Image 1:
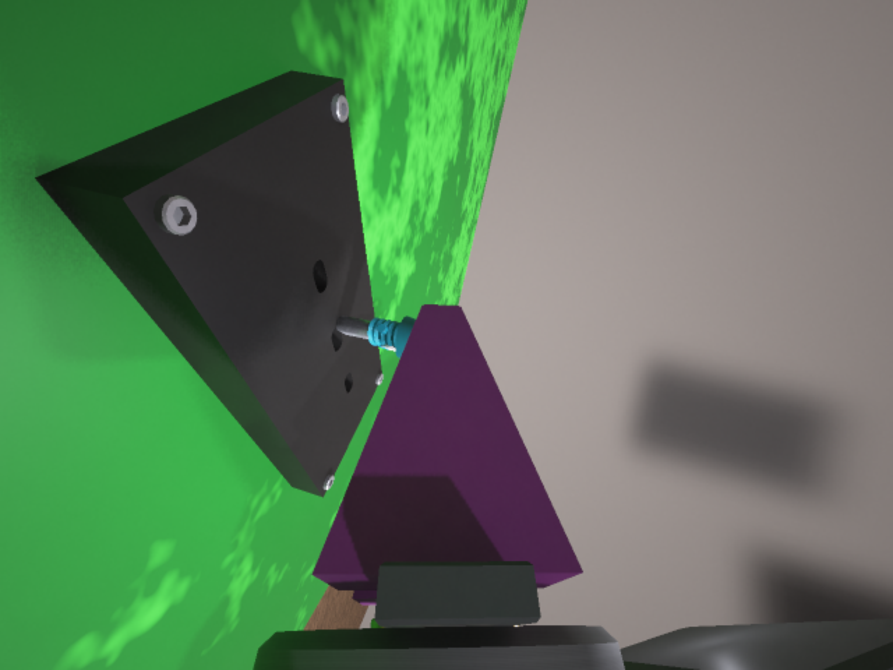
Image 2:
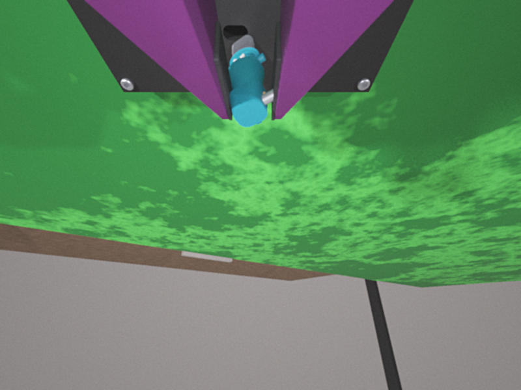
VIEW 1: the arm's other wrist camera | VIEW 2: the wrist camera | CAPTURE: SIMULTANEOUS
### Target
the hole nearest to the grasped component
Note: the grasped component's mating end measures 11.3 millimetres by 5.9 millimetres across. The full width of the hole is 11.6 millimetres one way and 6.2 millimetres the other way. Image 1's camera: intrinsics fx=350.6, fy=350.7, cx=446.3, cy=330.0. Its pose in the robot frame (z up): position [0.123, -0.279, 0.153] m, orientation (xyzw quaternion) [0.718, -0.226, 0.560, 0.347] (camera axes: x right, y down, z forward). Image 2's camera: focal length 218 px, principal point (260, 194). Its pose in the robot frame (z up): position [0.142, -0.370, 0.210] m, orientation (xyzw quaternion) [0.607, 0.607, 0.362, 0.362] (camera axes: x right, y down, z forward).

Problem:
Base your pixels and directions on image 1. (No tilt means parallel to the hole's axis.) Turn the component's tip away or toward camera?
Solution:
toward
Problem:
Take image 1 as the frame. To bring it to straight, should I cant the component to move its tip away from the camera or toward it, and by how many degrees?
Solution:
Tip toward the camera, 5°
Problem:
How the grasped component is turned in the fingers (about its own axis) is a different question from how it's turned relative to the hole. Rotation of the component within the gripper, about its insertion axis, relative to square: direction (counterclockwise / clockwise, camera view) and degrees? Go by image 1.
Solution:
counterclockwise, 29°
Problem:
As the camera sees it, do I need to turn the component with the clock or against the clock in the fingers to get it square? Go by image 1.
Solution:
with
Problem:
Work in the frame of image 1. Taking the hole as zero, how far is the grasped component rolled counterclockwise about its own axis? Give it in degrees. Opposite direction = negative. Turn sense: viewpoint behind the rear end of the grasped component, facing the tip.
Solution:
29
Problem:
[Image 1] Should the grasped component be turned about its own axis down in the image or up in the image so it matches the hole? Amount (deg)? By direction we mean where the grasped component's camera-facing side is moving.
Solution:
29° up
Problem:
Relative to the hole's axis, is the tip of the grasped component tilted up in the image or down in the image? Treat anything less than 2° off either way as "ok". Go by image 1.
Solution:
Down
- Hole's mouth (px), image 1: (337, 338)
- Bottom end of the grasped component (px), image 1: (343, 325)
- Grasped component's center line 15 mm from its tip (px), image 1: (380, 332)
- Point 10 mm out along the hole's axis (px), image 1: (362, 345)
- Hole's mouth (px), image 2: (235, 32)
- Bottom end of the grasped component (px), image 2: (242, 44)
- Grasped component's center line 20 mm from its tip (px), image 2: (245, 69)
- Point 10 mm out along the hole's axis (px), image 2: (234, 44)
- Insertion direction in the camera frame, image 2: [0.00, -0.88, 0.47]
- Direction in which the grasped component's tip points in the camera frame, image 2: [-0.10, -0.87, 0.47]
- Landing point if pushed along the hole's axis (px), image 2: (242, 43)
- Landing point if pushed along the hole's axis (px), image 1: (341, 324)
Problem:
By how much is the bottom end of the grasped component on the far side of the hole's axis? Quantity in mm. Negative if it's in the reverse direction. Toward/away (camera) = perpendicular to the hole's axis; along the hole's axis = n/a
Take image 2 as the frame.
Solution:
4.1
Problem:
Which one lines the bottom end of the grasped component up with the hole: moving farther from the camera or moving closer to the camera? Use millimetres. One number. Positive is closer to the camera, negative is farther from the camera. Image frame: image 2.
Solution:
4.1
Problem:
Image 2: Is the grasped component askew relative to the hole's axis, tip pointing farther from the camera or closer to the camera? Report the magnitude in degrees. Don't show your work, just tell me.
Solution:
1° farther
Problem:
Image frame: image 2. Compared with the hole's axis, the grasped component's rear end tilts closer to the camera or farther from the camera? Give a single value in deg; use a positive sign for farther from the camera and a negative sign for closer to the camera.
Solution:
-1
